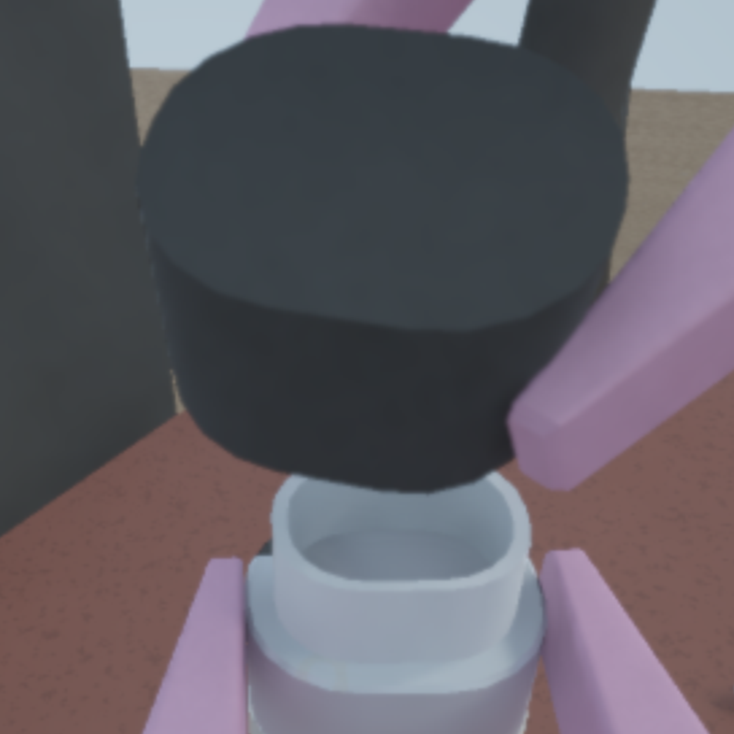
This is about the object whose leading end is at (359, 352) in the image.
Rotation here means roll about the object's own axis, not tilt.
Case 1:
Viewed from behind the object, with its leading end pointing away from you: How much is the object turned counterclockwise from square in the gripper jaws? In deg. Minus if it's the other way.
30
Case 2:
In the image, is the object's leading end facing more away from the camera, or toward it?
Away
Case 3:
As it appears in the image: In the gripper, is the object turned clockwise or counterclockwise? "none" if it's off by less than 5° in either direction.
Counterclockwise
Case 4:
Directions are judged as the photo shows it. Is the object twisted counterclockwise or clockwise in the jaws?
Counterclockwise
